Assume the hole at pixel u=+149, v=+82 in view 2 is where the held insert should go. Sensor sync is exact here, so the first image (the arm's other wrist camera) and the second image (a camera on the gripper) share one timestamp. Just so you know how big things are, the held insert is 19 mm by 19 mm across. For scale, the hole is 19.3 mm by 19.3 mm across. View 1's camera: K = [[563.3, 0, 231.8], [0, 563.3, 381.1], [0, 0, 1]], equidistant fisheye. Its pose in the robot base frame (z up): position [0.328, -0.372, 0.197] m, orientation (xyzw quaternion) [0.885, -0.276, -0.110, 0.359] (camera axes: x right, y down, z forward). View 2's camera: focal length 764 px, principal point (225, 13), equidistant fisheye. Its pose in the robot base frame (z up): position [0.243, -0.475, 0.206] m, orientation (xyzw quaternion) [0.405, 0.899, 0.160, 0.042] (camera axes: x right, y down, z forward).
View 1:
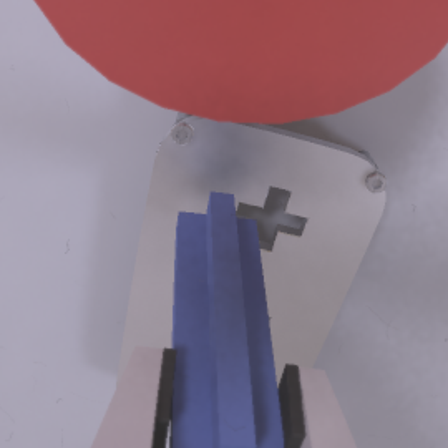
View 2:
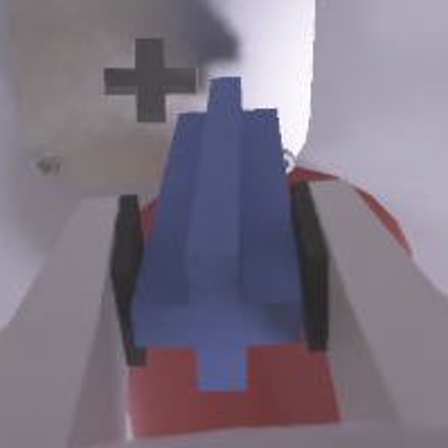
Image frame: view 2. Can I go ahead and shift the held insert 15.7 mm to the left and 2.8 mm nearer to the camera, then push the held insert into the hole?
No. Tilt the held insert's rear end 4° to the right and 8° further from the camera, pivoting on its tip. Turn it 4° clockwise, as seen from its rear end. Then make that move, and guide it straight in.
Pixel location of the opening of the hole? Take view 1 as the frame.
(270, 220)
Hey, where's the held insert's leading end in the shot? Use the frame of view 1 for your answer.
(215, 224)
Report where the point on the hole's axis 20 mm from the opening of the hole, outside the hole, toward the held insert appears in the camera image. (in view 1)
(275, 258)
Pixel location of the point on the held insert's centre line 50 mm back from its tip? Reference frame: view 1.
(223, 388)
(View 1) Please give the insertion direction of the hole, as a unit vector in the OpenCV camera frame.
[0.00, -0.70, 0.72]
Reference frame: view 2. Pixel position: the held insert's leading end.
(228, 124)
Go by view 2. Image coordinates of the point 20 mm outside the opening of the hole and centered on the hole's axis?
(145, 126)
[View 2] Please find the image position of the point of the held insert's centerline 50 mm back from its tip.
(221, 249)
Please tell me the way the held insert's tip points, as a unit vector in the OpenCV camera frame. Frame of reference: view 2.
[0.02, -0.19, 0.98]
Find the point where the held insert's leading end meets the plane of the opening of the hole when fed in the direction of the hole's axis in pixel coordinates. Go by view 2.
(225, 93)
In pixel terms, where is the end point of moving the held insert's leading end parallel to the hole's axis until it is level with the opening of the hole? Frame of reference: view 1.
(216, 199)
